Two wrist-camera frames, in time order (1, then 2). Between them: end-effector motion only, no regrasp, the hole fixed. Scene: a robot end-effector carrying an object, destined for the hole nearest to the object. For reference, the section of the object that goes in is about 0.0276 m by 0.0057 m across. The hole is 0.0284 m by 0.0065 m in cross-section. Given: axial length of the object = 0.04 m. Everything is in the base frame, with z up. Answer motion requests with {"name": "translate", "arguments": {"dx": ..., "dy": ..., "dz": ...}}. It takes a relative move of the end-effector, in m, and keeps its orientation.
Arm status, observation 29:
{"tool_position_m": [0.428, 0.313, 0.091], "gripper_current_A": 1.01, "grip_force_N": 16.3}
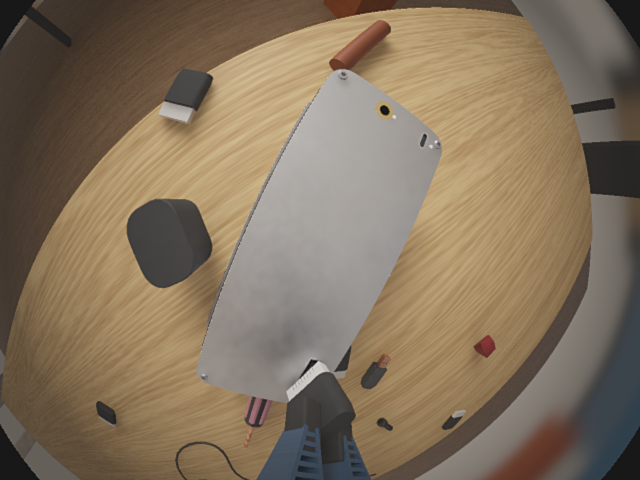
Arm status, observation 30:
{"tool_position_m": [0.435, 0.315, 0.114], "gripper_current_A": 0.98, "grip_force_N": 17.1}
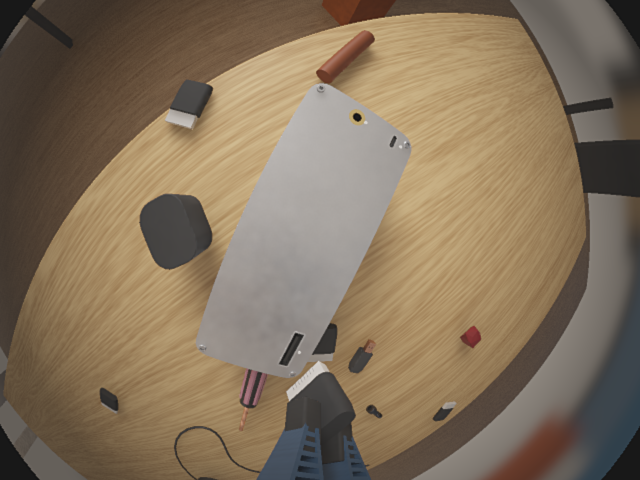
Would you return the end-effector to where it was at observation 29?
{"name": "translate", "arguments": {"dx": -0.007, "dy": -0.002, "dz": -0.023}}
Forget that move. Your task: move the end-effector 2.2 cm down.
{"name": "translate", "arguments": {"dx": 0.000, "dy": 0.000, "dz": -0.022}}
